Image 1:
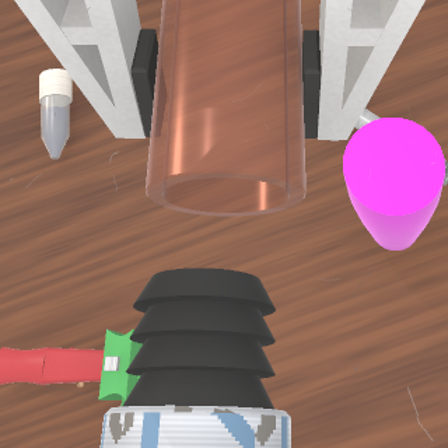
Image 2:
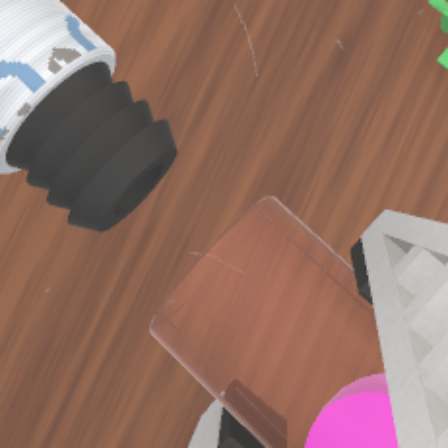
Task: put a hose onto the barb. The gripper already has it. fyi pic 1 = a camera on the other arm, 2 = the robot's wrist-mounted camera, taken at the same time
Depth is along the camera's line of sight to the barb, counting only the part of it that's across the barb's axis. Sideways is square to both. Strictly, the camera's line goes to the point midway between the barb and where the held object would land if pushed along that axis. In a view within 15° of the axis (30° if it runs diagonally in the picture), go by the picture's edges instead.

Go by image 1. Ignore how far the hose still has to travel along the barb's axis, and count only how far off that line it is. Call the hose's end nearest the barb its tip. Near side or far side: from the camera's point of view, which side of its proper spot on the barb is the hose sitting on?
Far side

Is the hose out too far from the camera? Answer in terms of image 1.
Yes

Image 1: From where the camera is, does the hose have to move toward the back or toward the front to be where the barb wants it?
front

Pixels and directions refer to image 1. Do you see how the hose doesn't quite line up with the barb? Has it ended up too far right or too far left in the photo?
It's ended up too far right.

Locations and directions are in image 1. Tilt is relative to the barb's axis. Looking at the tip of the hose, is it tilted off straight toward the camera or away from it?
Away

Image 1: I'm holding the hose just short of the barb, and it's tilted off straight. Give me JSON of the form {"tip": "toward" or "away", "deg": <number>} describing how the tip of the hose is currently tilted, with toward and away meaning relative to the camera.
{"tip": "away", "deg": 2}

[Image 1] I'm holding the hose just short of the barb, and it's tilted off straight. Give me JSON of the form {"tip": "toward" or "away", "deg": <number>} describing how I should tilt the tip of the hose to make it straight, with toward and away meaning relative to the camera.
{"tip": "toward", "deg": 2}
